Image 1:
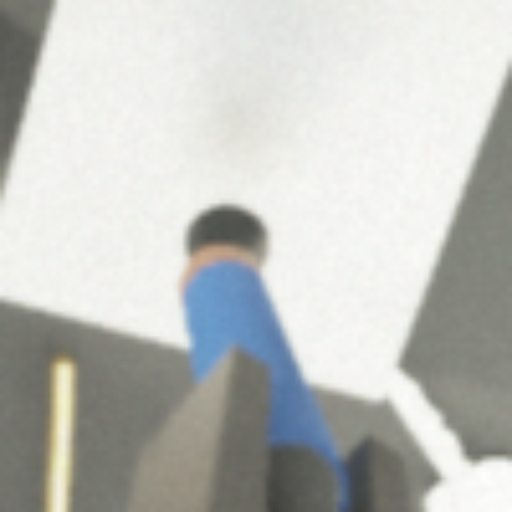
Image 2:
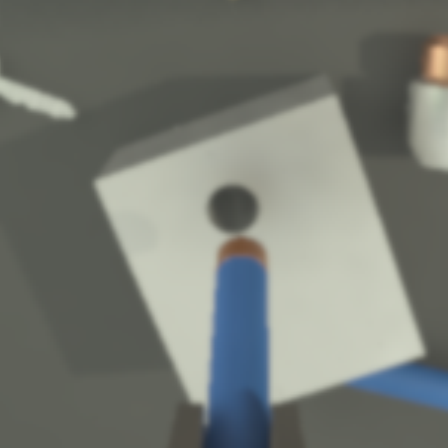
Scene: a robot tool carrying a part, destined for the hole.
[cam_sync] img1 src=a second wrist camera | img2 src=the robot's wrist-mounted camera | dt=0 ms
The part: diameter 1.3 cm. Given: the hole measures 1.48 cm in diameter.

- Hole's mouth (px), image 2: (232, 209)
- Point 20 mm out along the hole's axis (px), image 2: (229, 232)
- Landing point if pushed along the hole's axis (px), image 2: (244, 225)

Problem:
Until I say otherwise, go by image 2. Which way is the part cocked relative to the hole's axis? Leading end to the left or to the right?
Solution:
Left

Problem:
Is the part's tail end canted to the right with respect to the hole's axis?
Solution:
Yes
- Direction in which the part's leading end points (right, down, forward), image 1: [-0.15, -0.09, 0.99]
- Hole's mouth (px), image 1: (227, 243)
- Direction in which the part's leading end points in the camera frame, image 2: [0.00, -0.50, 0.87]

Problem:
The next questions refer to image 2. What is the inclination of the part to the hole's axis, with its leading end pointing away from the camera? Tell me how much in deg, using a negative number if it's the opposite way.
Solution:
-15
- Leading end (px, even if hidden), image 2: (242, 255)

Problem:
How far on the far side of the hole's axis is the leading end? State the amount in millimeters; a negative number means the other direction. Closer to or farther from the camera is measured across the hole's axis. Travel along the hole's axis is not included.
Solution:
+4.4

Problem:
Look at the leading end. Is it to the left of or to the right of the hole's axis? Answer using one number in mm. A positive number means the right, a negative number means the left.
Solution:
+3.7

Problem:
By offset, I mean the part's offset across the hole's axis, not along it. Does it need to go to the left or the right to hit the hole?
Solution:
left
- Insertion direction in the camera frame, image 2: [0.01, -0.25, 0.97]
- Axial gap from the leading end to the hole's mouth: 23.8 mm
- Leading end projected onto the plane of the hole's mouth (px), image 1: (229, 212)
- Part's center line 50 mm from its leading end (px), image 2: (239, 394)
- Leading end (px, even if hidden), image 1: (220, 285)
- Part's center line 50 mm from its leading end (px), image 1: (259, 410)

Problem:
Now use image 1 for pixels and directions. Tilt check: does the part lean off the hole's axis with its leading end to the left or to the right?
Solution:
Left

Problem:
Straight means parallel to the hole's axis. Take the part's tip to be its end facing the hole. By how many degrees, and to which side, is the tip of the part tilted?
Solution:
7° to the left
